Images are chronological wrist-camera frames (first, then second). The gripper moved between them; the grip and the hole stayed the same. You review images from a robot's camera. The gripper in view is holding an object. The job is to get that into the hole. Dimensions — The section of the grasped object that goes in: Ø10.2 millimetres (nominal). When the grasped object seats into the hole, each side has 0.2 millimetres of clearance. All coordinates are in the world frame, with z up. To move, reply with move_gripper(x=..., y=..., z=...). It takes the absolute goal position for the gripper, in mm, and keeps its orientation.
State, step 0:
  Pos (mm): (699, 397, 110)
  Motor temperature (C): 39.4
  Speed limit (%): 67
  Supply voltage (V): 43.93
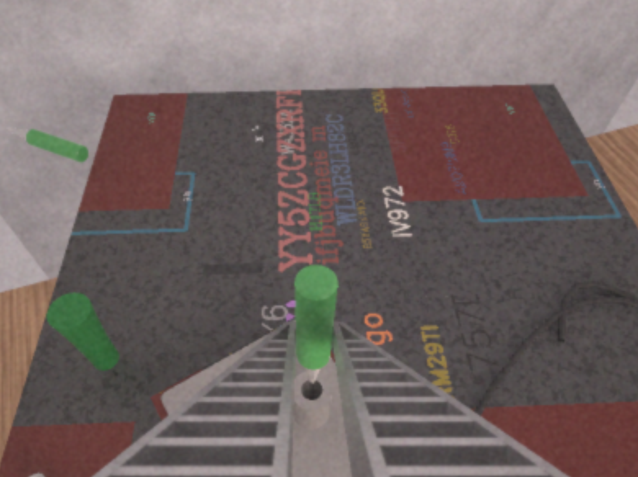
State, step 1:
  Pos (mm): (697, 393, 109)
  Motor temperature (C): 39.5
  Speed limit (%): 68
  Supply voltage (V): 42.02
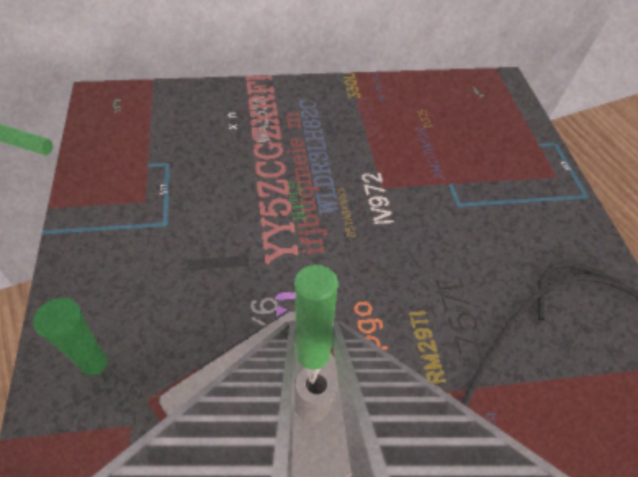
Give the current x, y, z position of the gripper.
(697, 393, 109)
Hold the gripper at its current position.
move_gripper(x=697, y=393, z=109)
